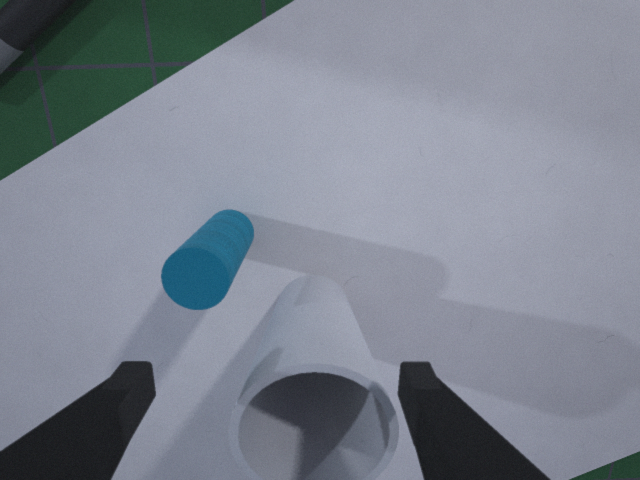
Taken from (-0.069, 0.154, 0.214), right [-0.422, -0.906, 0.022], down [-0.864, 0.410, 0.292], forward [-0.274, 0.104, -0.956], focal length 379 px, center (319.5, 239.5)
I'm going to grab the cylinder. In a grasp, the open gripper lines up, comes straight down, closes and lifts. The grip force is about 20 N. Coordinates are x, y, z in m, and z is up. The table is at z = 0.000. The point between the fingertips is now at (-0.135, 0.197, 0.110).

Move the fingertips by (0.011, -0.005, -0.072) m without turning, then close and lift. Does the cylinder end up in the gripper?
No
